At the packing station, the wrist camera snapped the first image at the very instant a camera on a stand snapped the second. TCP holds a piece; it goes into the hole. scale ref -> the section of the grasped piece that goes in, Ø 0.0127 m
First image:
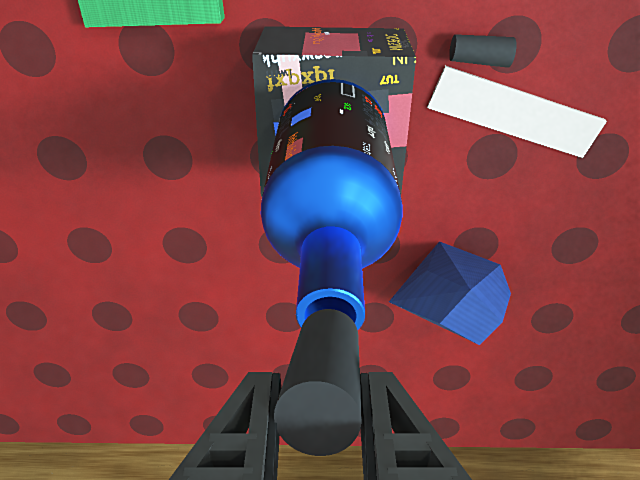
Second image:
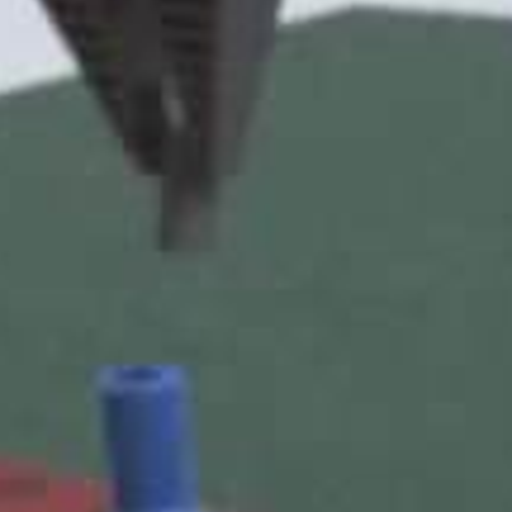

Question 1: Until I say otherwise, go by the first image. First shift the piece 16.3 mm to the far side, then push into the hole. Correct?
No. Tilt the piece's rear end 3.5° right and 16.9° to the far side, pivoting on its leading end. Then make that move, and push it straight in.
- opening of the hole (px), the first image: (330, 316)
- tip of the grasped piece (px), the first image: (329, 335)
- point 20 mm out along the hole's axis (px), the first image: (329, 377)
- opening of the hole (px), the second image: (138, 376)
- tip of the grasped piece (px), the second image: (184, 253)
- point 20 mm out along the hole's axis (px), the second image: (128, 285)
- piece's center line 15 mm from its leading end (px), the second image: (189, 184)
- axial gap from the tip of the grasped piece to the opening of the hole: 23.2 mm
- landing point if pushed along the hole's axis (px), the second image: (194, 357)
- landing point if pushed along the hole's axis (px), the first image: (330, 265)

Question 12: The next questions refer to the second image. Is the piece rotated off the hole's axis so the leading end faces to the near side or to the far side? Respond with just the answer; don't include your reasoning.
near side

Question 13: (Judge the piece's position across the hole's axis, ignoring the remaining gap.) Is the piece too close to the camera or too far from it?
Too far

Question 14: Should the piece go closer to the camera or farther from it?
Closer

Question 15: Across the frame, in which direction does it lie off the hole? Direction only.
right

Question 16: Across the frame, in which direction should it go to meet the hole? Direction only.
left
